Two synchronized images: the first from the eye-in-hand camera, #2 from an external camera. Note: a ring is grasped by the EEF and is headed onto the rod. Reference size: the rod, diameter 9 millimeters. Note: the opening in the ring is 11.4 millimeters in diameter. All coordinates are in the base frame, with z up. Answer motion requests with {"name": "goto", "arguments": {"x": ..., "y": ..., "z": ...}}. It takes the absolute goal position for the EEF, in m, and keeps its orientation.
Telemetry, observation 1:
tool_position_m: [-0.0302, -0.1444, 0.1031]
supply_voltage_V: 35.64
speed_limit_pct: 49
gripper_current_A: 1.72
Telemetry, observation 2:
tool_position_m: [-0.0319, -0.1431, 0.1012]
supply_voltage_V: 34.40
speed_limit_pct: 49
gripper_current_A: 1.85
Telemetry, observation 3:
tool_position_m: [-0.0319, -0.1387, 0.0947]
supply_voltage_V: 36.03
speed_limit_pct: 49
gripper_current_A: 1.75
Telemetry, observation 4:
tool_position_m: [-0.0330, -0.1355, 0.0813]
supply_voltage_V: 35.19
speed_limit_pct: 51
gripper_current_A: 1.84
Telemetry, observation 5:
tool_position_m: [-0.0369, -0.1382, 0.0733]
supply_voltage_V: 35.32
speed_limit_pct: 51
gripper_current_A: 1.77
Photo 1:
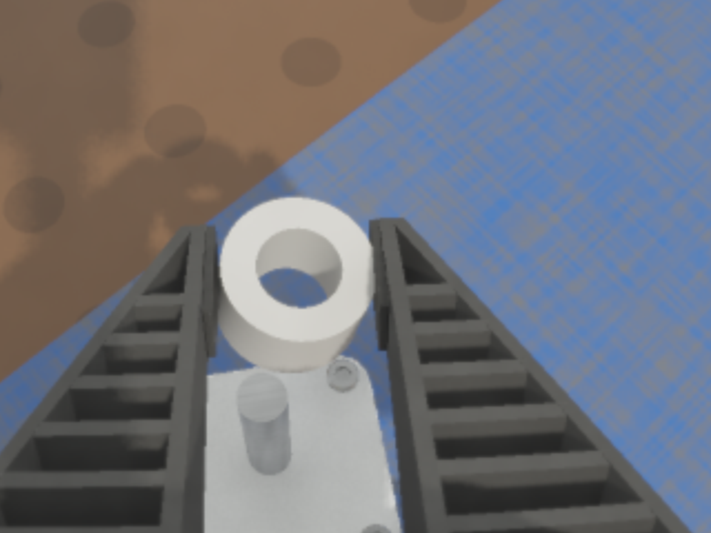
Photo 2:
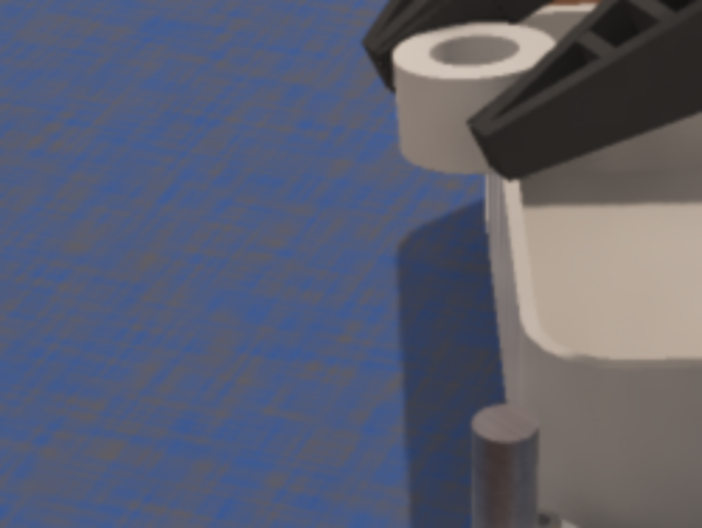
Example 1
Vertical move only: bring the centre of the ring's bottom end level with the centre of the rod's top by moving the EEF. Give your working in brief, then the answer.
Now at [-0.0369, -0.1382, 0.0733]
Move by [0.0000, 0.0000, -0.0398]
x: -0.0369 + 0.0000 = -0.0369
y: -0.1382 + 0.0000 = -0.1382
z: 0.0733 - 0.0398 = 0.0335
Answer: {"name": "goto", "arguments": {"x": -0.0369, "y": -0.1382, "z": 0.0335}}
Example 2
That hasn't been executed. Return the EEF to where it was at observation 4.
{"name": "goto", "arguments": {"x": -0.0330, "y": -0.1355, "z": 0.0813}}
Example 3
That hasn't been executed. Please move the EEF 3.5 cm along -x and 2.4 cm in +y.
{"name": "goto", "arguments": {"x": -0.0719, "y": -0.1142, "z": 0.0733}}
